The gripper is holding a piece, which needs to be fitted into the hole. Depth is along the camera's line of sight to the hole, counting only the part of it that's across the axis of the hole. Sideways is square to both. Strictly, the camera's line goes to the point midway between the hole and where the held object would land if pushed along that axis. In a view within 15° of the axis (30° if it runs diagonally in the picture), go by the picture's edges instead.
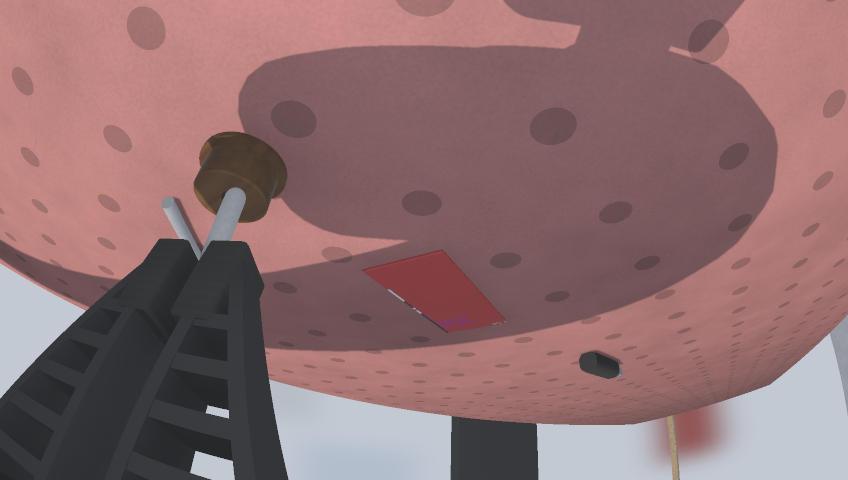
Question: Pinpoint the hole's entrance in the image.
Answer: (229,199)
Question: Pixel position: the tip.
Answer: (238,190)
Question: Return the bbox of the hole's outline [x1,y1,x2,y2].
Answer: [219, 192, 238, 206]
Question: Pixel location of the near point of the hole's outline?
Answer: (231,194)
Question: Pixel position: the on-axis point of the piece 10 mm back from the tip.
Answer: (220,234)
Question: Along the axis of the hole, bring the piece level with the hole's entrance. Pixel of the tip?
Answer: (245,173)
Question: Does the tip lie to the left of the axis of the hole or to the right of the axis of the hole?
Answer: right
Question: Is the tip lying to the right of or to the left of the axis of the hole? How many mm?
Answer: right, 1.1 mm
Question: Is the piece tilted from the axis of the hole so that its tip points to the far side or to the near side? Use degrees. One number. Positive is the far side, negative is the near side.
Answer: 0
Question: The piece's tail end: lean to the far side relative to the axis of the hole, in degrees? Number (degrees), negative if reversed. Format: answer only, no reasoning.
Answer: 0
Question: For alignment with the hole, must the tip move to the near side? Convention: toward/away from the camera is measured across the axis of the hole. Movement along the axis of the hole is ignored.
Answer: no
